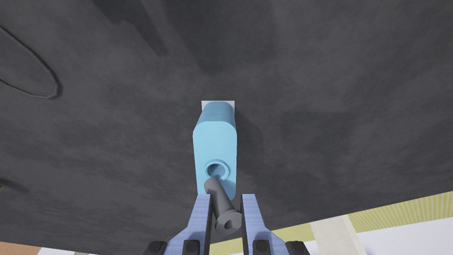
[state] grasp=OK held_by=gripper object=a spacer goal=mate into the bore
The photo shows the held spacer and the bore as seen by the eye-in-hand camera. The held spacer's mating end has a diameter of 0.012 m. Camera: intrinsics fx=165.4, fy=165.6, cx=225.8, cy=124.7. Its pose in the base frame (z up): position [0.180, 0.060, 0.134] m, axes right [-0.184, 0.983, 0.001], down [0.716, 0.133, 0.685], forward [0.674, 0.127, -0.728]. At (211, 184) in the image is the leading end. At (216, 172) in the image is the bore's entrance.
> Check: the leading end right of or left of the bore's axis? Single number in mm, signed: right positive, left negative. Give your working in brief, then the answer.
Leading end at (211, 184), bore at (216, 172)
Gap along the axis ≈ 2.4 mm
Pushed straight in, it lands at (212, 181)
Its miss has a component of 2.8 px left
Scale that way ≈ 1.4 px/mm
Offset = 2.8 / 1.4 = 2.0 mm
=> -2.0
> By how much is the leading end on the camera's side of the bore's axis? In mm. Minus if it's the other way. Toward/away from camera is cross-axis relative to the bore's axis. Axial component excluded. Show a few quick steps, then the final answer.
Leading end at (211, 184), bore at (216, 172)
Gap along the axis ≈ 2.4 mm
Pushed straight in, it lands at (212, 181)
Its miss has a component of 9.9 px away from the camera
Scale that way ≈ 1.13 px/mm
Offset = 9.9 / 1.13 = 8.8 mm
=> -8.8
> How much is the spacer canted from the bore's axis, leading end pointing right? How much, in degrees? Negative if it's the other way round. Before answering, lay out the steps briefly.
Leading end at (211, 184)
30 mm back along its center line: (227, 219)
If it were straight, that would be at (207, 223)
The difference has a component of 20.0 px right
At about 1.81 px/mm, that's 20.0 / 1.81 = 11.0 mm
Its rear end leans asin(11.0 / 30) = 22° that way, so its leading end points left
=> -22
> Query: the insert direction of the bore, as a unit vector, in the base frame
[0.35, 0.07, -0.93]
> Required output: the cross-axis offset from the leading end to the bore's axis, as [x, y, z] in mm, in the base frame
[-8.3, 1.5, -3.0]
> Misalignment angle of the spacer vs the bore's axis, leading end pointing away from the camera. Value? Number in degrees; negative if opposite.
3
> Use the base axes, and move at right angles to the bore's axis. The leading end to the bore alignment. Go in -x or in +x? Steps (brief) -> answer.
Move right ≈ 2.0 mm, along [-0.08, 1.00, 0.04]
Move away from the camera ≈ -8.8 mm, along [0.93, 0.06, 0.36]
x: 2.0 × -0.08 + -8.8 × 0.93 = -8.3 mm
=> -x
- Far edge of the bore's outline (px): (215, 179)
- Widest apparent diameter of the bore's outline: 18 px
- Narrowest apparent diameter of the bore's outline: 15 px
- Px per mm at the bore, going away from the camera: 1.2
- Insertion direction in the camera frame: [0.00, -0.38, 0.93]
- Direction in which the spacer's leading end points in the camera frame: [-0.37, -0.34, 0.86]
